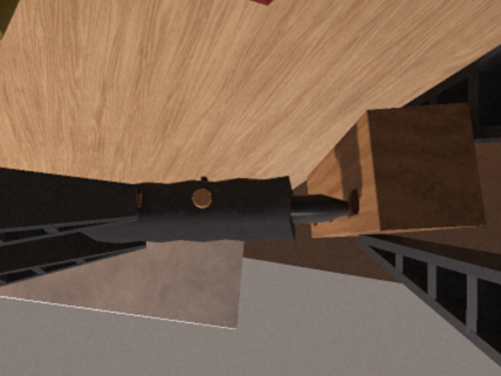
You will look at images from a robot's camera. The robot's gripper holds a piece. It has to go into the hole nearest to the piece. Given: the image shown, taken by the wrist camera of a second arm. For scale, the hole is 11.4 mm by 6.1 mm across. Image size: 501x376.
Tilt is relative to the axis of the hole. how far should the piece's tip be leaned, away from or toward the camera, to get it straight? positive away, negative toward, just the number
+9°

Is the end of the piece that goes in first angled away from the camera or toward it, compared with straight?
toward

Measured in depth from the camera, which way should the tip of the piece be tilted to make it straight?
Away from the camera

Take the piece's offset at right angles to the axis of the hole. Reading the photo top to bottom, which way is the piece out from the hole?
Toward the bottom
